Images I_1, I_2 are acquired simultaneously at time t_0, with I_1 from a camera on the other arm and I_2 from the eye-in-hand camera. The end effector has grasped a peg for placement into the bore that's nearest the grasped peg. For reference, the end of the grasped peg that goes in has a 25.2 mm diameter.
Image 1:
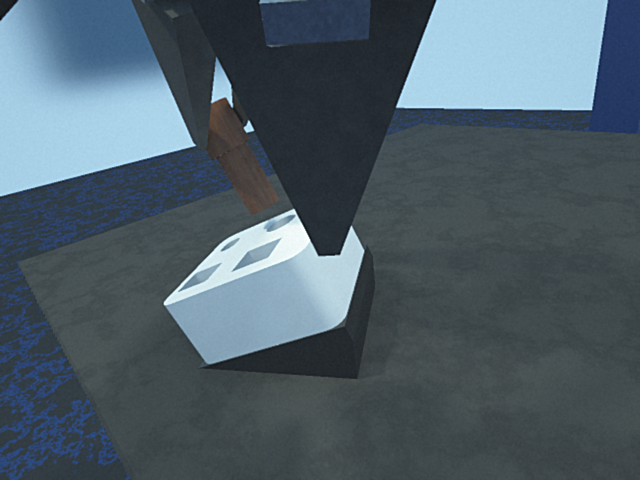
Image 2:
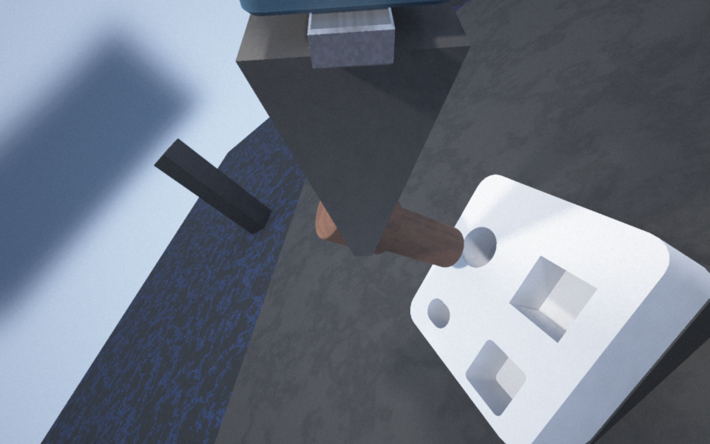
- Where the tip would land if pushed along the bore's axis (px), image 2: [464, 253]
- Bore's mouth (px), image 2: [478, 247]
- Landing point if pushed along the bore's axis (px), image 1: [274, 223]
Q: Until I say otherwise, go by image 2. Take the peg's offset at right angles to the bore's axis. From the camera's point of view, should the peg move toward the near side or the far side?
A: Toward the near side.
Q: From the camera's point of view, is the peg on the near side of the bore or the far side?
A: The far side.
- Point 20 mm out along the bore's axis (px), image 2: [455, 238]
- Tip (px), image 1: [264, 206]
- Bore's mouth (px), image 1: [280, 223]
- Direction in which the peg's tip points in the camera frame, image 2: [0.84, 0.27, 0.47]
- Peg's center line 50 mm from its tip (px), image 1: [230, 147]
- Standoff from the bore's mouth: 16 mm
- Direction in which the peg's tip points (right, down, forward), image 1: [0.47, 0.83, 0.31]
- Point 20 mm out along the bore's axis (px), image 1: [267, 200]
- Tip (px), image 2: [447, 247]
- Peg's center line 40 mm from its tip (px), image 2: [395, 229]
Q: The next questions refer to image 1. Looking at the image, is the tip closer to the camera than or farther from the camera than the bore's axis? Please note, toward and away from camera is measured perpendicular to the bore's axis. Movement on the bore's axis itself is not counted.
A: Farther
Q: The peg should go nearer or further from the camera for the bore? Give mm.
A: Nearer, 9 mm.
